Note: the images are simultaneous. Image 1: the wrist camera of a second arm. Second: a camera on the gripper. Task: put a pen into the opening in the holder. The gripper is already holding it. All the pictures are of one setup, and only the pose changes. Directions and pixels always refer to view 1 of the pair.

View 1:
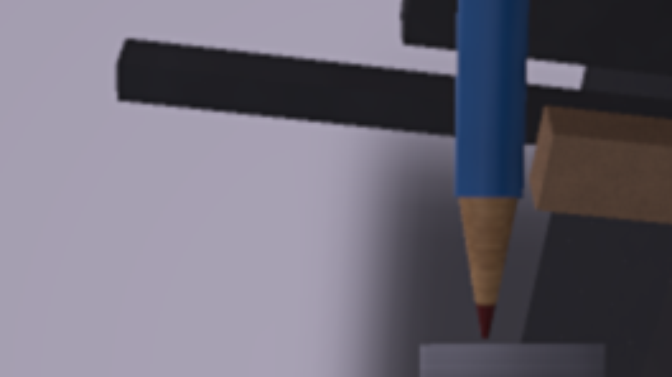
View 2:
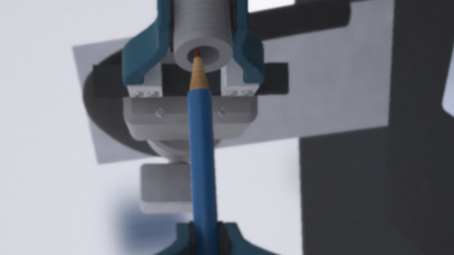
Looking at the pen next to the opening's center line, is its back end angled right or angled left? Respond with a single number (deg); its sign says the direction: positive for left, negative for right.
-2
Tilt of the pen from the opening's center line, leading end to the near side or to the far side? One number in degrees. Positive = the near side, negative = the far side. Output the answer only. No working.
-7
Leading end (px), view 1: (485, 338)
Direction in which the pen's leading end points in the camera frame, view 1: [-0.02, 0.99, 0.15]

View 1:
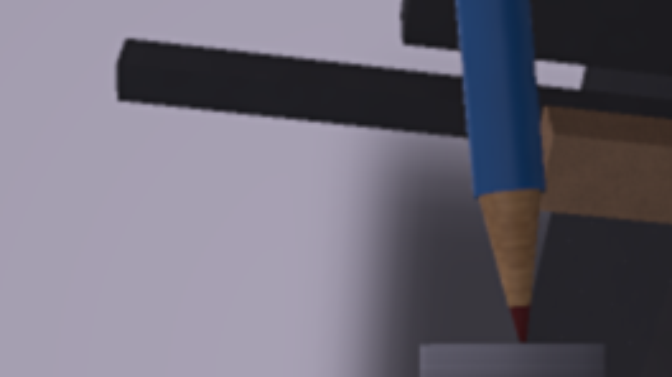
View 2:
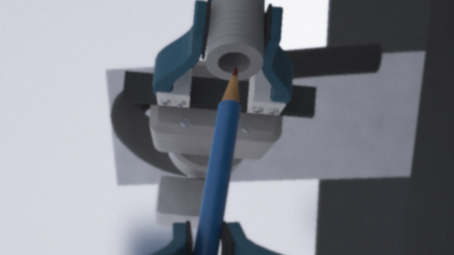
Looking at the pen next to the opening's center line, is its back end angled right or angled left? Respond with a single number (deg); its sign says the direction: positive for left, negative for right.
5
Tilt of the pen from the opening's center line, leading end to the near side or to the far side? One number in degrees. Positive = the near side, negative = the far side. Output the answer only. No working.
-1
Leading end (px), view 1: (523, 342)
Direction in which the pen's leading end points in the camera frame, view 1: [0.09, 1.00, 0.04]

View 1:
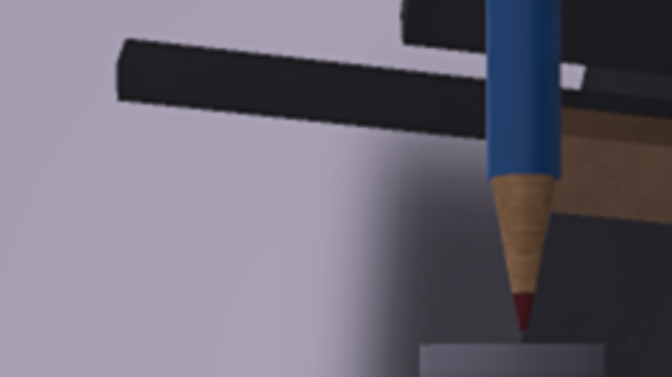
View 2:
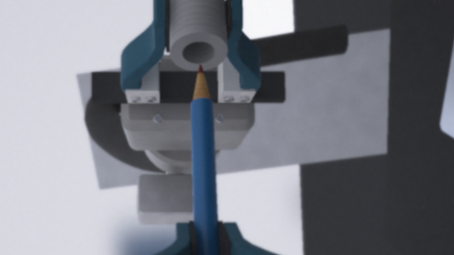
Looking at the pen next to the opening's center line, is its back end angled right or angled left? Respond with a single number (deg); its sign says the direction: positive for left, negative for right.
0
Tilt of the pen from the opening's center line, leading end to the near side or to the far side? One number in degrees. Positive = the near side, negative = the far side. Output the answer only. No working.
0
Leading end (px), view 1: (523, 330)
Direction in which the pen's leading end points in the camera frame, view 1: [0.00, 1.00, 0.03]

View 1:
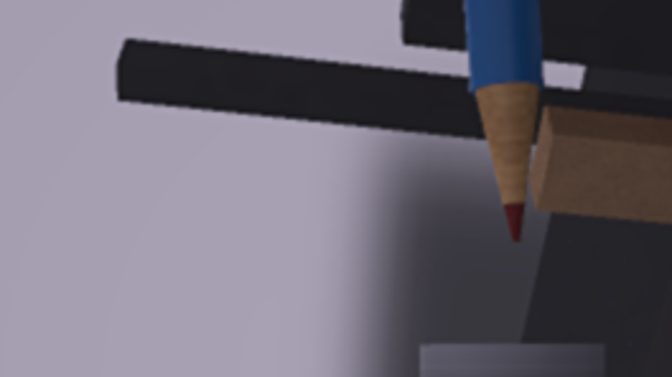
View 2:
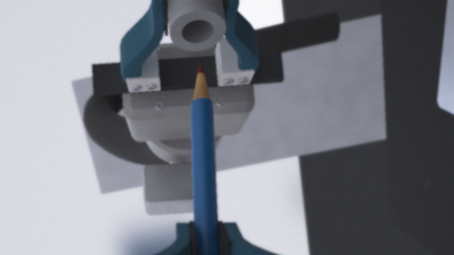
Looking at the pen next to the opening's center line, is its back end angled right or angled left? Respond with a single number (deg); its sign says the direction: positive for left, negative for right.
3
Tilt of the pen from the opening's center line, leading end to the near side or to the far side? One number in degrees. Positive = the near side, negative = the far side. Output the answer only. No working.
-1
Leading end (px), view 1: (516, 241)
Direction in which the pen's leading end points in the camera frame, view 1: [0.06, 1.00, 0.04]

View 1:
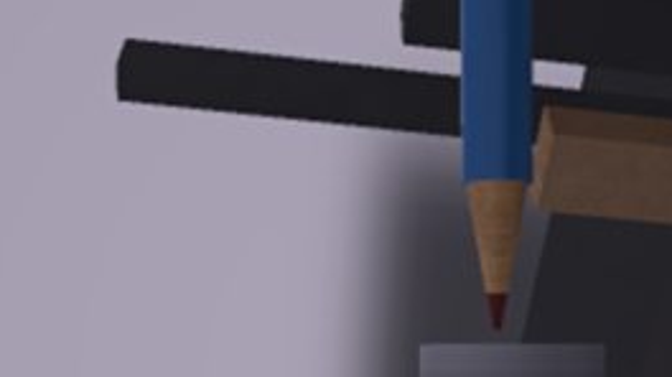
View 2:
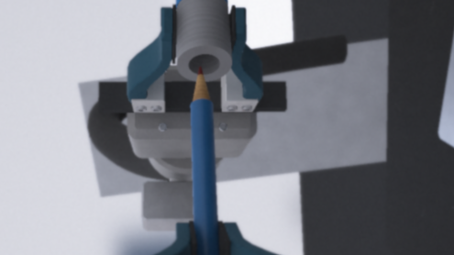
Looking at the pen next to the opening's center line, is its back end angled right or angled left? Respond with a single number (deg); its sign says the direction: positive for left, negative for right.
0
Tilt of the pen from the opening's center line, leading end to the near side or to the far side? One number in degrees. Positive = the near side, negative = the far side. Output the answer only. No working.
0
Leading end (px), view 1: (497, 329)
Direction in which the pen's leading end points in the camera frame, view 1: [0.00, 1.00, 0.03]

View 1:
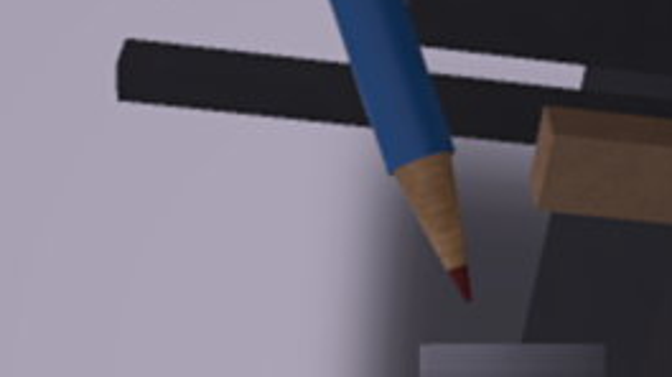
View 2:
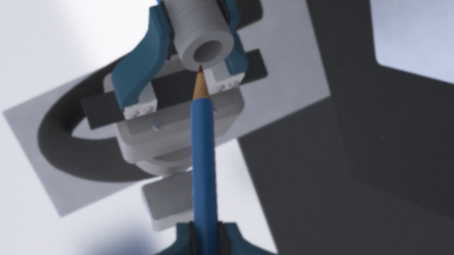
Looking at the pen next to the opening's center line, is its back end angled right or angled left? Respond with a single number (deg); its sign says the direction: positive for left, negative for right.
19
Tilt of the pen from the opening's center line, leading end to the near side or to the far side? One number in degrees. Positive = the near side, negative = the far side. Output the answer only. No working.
-1
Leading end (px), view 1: (468, 301)
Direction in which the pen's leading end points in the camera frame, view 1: [0.32, 0.95, 0.04]
